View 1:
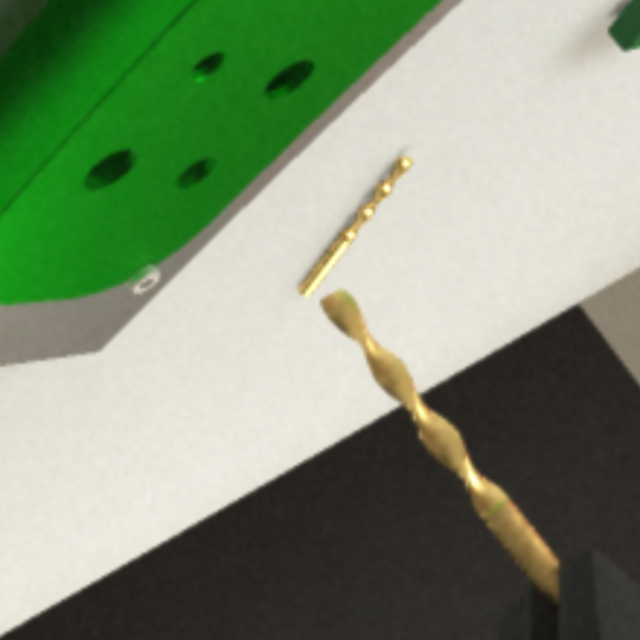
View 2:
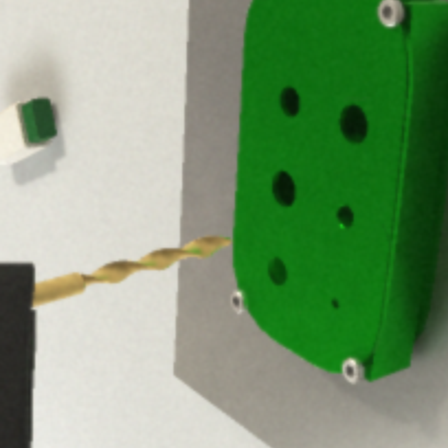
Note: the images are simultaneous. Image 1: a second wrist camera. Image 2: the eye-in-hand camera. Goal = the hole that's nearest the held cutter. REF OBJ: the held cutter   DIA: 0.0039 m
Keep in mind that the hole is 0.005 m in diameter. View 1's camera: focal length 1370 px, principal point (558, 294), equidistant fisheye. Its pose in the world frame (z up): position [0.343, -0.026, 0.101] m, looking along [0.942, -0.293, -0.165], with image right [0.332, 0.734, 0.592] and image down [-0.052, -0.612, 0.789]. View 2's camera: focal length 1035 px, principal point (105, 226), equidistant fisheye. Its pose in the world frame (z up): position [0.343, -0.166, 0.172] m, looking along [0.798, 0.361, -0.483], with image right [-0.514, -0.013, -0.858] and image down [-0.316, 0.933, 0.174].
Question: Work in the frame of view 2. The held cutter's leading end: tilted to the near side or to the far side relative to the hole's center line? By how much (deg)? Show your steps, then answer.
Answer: If it were straight, the held cutter would be seen about 55° from end-on
It's seen about 55° from end-on
Its back end leans 55 - 55 = 0°
=> 0°
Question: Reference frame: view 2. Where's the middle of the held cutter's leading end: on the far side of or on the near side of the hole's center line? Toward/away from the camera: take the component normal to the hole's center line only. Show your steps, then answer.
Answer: View 2: leading end at (225, 241), hole at (344, 216)
View 1: leading end at (331, 295), hole at (208, 66)
Let g be the gap along the axis, d the offset away from view 2's camera, and s the offset downward in view 2
s ≈ -0.6 mm
In view 2 it looks 23.1 mm out along the axis: 0.74 g + 0.67 d = 23.1
In view 1 it looks -3.6 mm across the axis (right is positive): 0.78 d + 0.63 s = -3.6
Solving: g = 35.0 mm, d = -4.1 mm
=> near side
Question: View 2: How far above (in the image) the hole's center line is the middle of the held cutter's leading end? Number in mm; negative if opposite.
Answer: 0.6
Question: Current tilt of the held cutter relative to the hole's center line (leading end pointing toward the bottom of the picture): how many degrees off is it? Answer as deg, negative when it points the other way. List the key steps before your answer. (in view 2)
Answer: Leading end at (225, 241)
30 mm back along its center line: (89, 279)
If it were straight, that would be at (88, 272)
The difference has a component of 7.2 px toward the bottom of the picture
At about 5.71 px/mm, that's 7.2 / 5.71 = 1.3 mm
Its back end leans asin(1.3 / 30) = 2° that way, so its leading end points toward the top of the picture
=> -2
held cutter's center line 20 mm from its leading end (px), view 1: (432, 427)
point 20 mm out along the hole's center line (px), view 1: (291, 186)
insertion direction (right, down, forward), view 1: [-0.59, -0.79, 0.16]
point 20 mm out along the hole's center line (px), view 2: (273, 233)
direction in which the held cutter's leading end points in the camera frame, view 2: [0.85, -0.22, 0.48]
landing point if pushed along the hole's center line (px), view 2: (357, 211)
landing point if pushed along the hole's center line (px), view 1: (181, 76)
